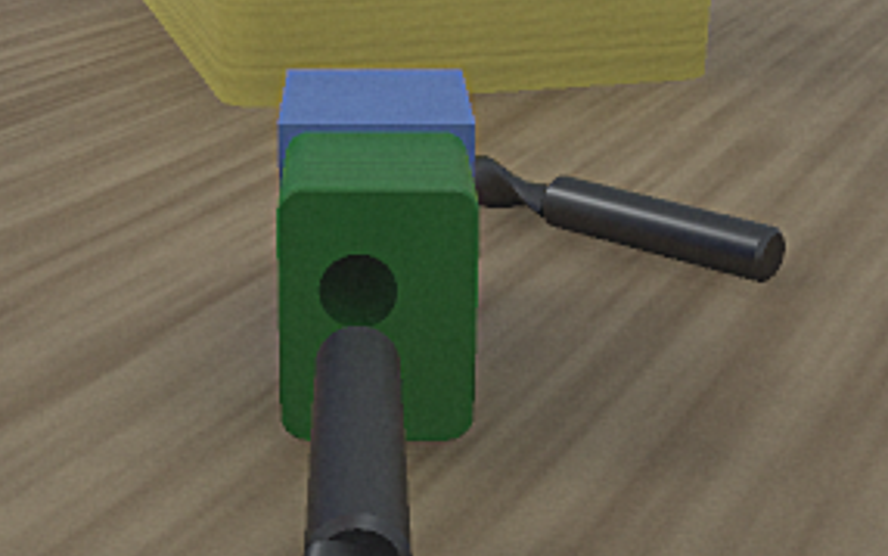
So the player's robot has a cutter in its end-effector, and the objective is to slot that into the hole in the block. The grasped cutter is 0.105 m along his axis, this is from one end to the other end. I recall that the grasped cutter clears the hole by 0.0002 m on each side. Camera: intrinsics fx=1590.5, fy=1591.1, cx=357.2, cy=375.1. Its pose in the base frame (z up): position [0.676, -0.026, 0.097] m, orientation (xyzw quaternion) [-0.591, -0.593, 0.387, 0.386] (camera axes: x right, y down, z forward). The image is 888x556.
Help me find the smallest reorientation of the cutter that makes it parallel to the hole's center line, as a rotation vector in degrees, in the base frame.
[0, 0, 0]
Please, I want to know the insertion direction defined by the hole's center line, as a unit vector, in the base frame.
[-1.00, 0.00, 0.00]
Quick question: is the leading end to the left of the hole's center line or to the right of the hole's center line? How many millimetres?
0 mm
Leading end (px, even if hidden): (357, 361)
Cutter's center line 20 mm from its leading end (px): (357, 436)
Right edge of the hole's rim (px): (397, 291)
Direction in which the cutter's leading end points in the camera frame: [0.00, -0.40, 0.91]
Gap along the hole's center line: 23 mm
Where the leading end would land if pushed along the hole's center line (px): (358, 292)
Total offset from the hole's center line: 0 mm
